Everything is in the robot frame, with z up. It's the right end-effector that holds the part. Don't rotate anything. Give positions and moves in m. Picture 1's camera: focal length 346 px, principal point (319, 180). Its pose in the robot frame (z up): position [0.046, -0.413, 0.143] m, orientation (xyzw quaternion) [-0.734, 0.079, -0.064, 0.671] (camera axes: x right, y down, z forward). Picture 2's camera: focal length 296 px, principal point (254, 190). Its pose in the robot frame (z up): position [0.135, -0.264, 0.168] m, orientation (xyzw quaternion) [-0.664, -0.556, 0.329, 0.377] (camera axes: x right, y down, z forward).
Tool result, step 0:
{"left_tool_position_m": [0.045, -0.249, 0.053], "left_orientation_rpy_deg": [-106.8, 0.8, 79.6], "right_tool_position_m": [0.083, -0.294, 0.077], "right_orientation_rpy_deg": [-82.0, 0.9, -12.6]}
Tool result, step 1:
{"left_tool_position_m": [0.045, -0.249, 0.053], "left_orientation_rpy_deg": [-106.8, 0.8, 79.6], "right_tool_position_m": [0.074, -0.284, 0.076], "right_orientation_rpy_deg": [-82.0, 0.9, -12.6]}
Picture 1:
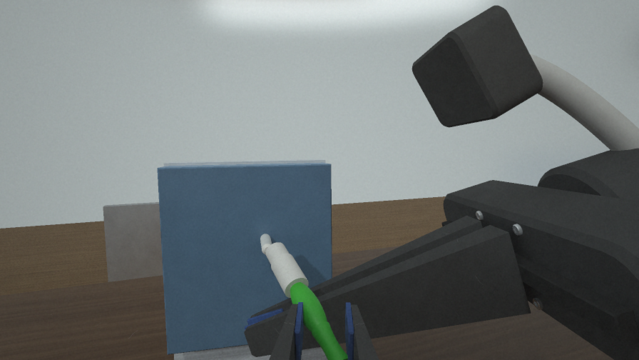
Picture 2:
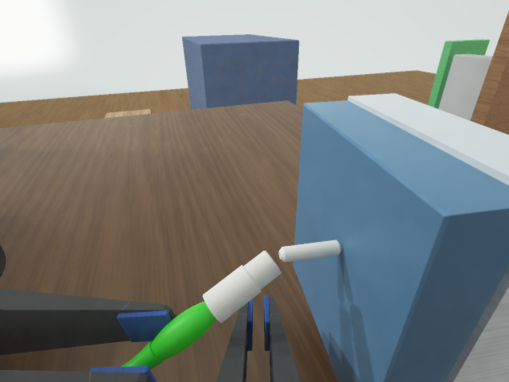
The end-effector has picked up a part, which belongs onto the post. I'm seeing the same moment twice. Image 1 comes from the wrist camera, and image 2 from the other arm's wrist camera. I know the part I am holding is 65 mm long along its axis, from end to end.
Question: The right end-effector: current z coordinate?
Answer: 0.076
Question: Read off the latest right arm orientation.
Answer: [-82.0, 0.9, -12.6]
